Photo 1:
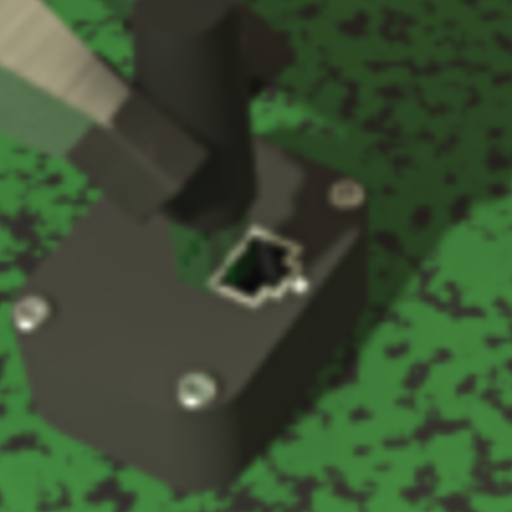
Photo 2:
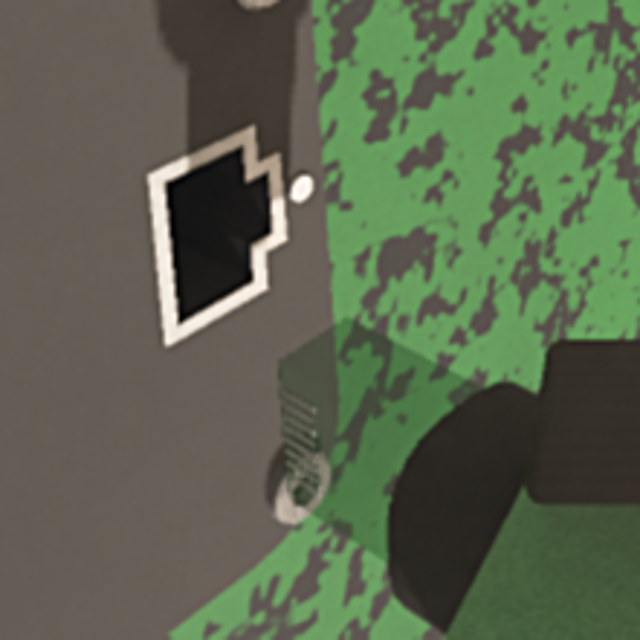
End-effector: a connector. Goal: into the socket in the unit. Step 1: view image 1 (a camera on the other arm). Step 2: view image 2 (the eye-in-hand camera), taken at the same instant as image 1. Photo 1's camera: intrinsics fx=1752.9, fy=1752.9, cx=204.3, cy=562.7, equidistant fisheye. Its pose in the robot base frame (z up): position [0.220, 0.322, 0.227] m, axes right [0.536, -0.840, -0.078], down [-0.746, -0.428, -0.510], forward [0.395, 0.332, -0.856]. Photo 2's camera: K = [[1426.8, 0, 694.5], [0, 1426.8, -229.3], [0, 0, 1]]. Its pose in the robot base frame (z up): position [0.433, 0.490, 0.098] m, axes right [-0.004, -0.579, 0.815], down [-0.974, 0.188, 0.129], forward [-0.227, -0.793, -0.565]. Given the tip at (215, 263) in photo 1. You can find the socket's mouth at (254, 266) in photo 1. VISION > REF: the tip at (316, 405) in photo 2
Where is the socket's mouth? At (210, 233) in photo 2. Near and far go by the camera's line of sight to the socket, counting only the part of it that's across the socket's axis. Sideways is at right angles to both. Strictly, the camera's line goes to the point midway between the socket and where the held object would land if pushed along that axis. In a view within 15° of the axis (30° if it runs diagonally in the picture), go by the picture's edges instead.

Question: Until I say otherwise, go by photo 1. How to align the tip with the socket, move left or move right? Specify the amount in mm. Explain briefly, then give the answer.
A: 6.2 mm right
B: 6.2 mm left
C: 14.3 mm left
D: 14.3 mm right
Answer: Tip at (215, 263), socket at (254, 266)
Gap along the axis ≈ 11.5 mm
Pushed straight in, it lands at (220, 309)
Its miss has a component of 38.0 px left
Scale that way ≈ 6.17 px/mm
Offset = 38.0 / 6.17 = 6.2 mm
Answer: A
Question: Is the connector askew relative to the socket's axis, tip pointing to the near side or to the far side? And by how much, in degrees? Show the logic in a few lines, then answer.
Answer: If it were straight, the connector would be seen about 41° from end-on
It's seen about 41° from end-on
Its tail end leans 41 - 41 = 0°
Answer: 0°
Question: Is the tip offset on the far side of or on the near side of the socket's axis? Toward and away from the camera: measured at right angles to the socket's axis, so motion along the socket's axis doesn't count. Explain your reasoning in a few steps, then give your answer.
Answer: Photo 1: tip at (215, 263), socket at (254, 266)
Photo 2: tip at (316, 405), socket at (210, 233)
Let g be the gap along the axis, d the offset away from photo 1's camera, and s the offset to the right in photo 1
s ≈ -6.1 mm
In photo 1 it looks 1.1 mm out along the axis: 0.65 g + 0.76 d + 0.01 s = 1.1
In photo 2 it looks 13.2 mm out along the axis: 0.69 g - 0.72 d + 0.11 s = 13.2
Solving: g = 11.5 mm, d = -8.3 mm
Answer: near side
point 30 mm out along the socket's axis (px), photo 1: (243, 138)
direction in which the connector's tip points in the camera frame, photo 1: [0.08, 0.51, 0.86]
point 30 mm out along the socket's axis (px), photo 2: (493, 375)
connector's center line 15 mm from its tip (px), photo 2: (459, 489)
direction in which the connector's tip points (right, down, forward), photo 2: [-0.81, -0.13, 0.57]
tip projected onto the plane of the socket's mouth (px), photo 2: (220, 350)
